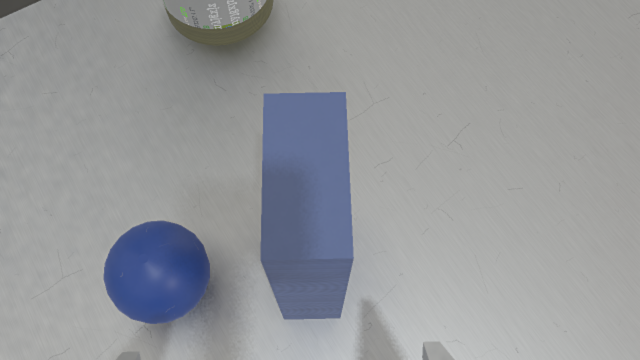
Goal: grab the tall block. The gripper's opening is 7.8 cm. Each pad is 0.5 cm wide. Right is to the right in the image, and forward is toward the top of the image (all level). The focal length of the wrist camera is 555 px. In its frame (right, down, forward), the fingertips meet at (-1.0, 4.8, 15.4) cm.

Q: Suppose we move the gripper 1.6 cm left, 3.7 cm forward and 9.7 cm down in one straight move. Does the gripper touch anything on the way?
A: Yes.

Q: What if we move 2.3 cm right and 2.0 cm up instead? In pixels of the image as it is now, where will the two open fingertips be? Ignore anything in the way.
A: (210, 352) and (530, 341)
